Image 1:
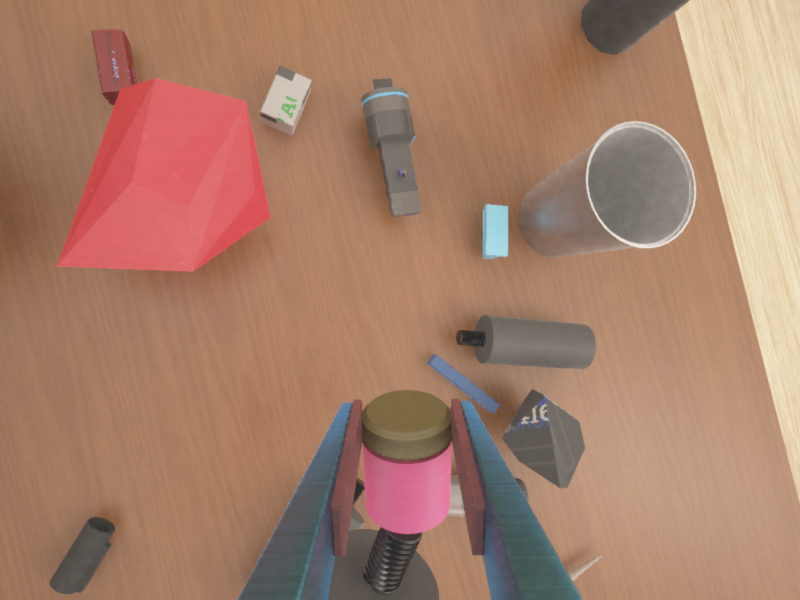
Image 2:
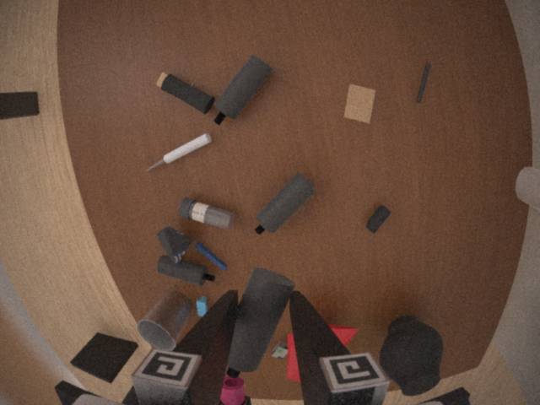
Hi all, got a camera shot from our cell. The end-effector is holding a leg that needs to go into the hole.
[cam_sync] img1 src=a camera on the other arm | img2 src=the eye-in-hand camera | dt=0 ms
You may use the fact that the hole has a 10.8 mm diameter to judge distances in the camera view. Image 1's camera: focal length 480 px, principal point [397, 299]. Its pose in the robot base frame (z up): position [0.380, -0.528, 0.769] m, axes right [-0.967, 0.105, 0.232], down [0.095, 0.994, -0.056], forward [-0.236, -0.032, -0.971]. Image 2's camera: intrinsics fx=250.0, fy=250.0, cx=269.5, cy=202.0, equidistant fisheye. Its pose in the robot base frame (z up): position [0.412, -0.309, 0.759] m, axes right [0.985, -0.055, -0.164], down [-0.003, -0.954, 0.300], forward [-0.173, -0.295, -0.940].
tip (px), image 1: [403, 525]
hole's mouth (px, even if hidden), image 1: [407, 501]
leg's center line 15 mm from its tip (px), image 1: [382, 573]
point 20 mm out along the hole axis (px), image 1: [408, 568]
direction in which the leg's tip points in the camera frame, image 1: [0.34, -0.90, -0.26]
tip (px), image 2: [232, 374]
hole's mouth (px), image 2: [231, 382]
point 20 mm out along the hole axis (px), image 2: [230, 362]
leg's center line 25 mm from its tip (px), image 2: [242, 350]
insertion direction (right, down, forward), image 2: [-0.01, 1.00, -0.05]
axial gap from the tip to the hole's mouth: 7.8 mm
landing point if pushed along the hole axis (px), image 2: [232, 382]
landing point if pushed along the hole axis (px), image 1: [403, 498]
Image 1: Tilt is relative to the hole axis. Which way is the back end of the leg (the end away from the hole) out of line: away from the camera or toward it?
Toward it
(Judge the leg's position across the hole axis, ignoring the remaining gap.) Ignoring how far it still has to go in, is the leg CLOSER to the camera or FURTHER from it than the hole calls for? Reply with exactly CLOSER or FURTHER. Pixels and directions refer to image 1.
FURTHER
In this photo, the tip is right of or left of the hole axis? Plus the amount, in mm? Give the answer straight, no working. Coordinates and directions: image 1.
1.1 mm left
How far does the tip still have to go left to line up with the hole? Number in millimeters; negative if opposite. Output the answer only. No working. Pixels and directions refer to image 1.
-1.1
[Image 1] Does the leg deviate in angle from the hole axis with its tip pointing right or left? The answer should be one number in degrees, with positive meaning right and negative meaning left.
21
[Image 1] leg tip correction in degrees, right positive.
-21
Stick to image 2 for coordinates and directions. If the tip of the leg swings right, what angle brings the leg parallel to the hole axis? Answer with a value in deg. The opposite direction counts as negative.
20
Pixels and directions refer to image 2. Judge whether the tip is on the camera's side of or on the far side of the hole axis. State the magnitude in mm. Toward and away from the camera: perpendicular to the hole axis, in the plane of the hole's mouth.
0.8 mm to the far side
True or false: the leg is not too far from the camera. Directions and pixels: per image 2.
False
